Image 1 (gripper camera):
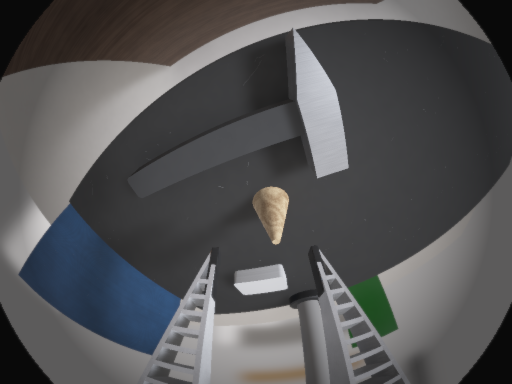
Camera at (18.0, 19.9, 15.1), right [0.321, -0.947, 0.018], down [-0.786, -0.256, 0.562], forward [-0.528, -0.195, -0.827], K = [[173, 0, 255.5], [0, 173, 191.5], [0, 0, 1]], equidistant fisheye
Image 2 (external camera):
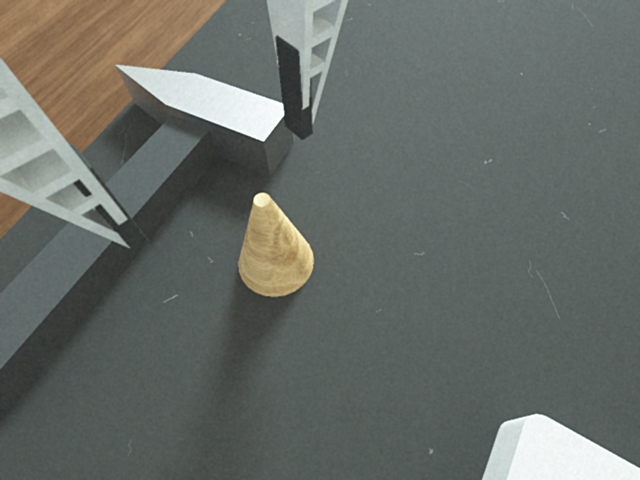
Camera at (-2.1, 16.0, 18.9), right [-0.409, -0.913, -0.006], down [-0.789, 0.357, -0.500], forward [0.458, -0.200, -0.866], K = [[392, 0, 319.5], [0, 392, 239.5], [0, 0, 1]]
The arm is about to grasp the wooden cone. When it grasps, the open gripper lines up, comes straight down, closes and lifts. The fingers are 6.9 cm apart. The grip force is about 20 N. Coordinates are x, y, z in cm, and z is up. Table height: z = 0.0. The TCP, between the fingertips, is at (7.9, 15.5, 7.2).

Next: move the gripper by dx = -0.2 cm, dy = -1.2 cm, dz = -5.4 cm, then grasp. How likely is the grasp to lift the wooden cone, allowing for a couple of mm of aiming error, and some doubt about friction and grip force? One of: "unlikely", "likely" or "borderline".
likely

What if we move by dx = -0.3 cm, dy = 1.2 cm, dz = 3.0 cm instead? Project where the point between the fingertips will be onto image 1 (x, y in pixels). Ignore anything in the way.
(249, 287)

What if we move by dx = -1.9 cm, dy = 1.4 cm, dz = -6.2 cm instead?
(243, 212)
